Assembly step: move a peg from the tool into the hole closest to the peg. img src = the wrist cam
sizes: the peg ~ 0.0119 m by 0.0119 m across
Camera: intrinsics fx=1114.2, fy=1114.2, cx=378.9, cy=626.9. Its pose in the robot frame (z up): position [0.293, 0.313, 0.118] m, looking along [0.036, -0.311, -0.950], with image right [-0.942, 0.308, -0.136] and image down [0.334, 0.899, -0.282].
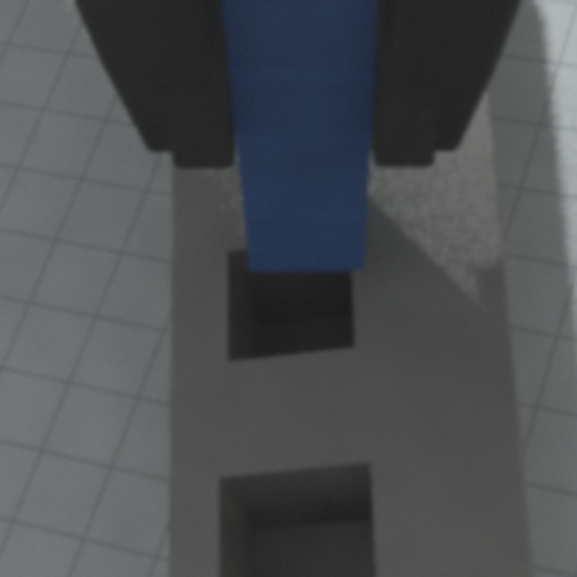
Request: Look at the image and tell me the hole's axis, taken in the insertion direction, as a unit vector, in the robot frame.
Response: [0.00, 0.00, -1.00]
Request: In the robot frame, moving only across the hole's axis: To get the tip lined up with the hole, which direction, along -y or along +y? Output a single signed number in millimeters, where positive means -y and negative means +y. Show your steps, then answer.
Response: Move right ≈ -4.2 mm, along [-1.00, 0.01, 0.00]
Move to the far side ≈ -6.0 mm, along [-0.01, -1.00, 0.00]
y: -4.2 × 0.01 + -6.0 × -1.0 = 6.0 mm
Answer: -6.0
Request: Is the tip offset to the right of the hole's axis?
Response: yes
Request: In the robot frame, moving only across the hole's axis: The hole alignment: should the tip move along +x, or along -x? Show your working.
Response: Move right ≈ -4.2 mm, along [-1.00, 0.01, 0.00]
Move to the far side ≈ -6.0 mm, along [-0.01, -1.00, 0.00]
x: -4.2 × -1.0 + -6.0 × -0.01 = 4.3 mm
Answer: +x
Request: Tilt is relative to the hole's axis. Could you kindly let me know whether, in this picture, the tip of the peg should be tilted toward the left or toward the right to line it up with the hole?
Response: The tip should be tilted toward the right.
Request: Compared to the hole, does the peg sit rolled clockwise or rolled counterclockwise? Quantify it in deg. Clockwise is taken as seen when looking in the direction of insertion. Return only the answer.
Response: 0 deg
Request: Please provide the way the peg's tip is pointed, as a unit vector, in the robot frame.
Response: [0.19, 0.00, -0.98]
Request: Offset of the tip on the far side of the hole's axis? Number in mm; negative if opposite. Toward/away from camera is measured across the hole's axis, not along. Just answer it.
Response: +6.0
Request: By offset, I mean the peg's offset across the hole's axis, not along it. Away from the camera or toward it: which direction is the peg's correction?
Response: Toward the camera.
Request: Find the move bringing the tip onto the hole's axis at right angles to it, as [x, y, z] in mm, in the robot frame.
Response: [4.3, 6.0, 0.0]
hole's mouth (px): (289, 298)
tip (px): (306, 224)
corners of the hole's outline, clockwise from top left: (227, 251), (350, 236), (355, 347), (228, 361)
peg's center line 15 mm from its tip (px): (303, 114)
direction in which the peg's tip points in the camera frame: [-0.04, 0.34, 0.94]
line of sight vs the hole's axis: 35 deg
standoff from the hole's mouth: 2.7 mm
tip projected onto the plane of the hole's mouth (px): (311, 240)
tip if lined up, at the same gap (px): (284, 283)
